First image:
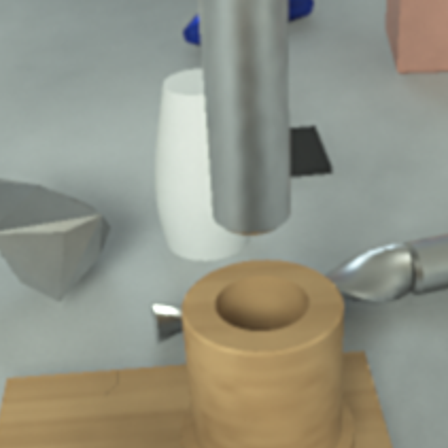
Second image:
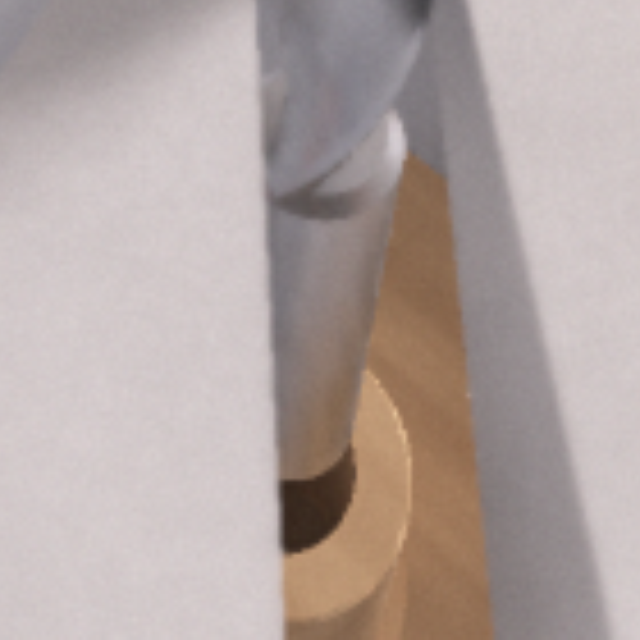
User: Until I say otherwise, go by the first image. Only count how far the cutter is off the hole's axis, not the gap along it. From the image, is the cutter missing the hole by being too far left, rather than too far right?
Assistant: Yes
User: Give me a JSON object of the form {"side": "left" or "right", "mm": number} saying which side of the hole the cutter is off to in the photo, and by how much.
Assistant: {"side": "left", "mm": 0.9}
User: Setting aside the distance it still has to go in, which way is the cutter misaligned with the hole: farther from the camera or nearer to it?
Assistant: Farther
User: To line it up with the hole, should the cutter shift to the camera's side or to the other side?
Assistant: the camera's side
